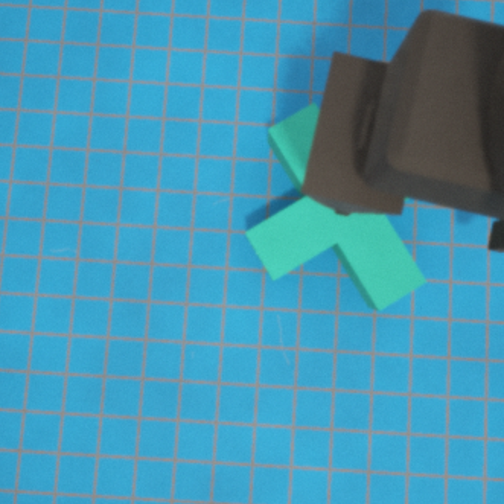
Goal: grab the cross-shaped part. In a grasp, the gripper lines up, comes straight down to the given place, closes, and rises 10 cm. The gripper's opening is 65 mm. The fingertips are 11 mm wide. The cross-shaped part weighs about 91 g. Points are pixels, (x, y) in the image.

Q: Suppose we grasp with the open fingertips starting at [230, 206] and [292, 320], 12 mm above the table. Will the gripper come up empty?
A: No.
